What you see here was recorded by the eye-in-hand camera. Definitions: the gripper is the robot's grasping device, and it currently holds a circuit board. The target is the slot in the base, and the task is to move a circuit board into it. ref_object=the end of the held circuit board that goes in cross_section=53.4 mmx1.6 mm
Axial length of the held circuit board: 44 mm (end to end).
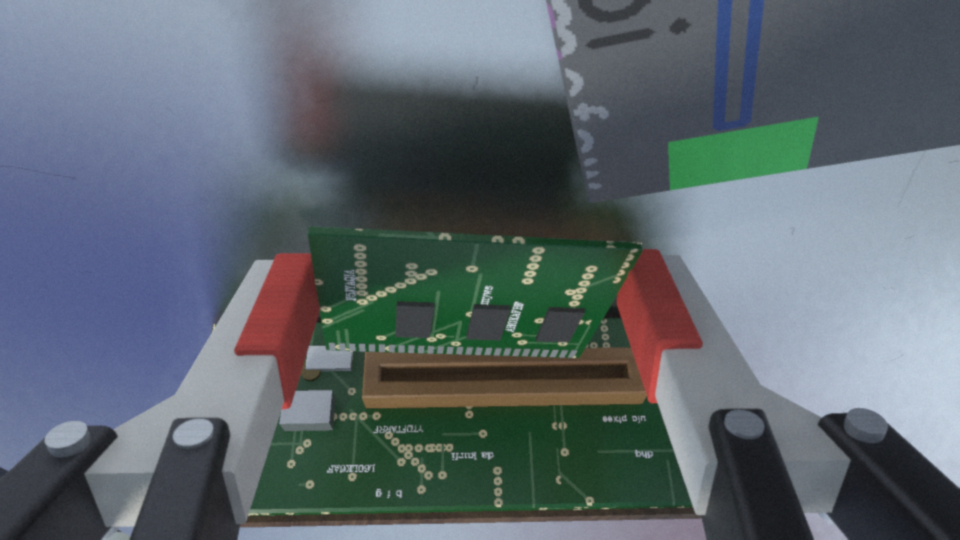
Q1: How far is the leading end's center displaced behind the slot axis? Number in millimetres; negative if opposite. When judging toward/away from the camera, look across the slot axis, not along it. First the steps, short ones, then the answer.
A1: Leading end at [455, 351], slot at [504, 371]
Gap along the axis ≈ 10.4 mm
Pushed straight in, it lands at [456, 370]
Its miss has a component of 0.3 px away from the viewer
Scale that way ≈ 4.19 px/mm
Offset = 0.3 / 4.19 = 0.1 mm
Answer: 0.1

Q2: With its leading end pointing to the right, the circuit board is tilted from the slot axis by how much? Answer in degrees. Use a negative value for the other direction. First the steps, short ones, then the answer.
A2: Leading end at [455, 351]
30 mm back along its center line: [470, 281]
If it were straight, that would be at [451, 281]
The difference has a component of 19.0 px to the right
At about 5.71 px/mm, that's 19.0 / 5.71 = 3.3 mm
Its rear end leans asin(3.3 / 30) = 6° that way, so its leading end points to the left
Answer: -6

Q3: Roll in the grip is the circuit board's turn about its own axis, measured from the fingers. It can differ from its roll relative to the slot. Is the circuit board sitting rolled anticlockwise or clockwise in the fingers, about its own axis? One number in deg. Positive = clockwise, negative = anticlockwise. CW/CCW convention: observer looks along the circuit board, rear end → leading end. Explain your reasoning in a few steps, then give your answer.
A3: Across its leading end, its midline runs from [329, 347] to [575, 354]
Square in the fingers, that would run from [329, 347] to [575, 354]
So it's rolled about 0°
Answer: 0

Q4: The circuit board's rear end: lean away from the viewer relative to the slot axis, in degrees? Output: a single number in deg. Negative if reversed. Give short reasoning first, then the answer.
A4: If it were straight, the circuit board would be seen about 24° from end-on
It's seen about 24° from end-on
Its rear end leans 24 - 24 = 0°
Answer: 0

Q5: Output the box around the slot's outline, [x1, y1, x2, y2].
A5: [380, 362, 629, 380]

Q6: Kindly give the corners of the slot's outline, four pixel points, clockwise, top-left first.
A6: [380, 365], [627, 362], [629, 376], [380, 380]

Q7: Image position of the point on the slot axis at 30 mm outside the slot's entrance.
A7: [510, 310]

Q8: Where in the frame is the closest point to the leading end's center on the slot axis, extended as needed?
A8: [506, 352]
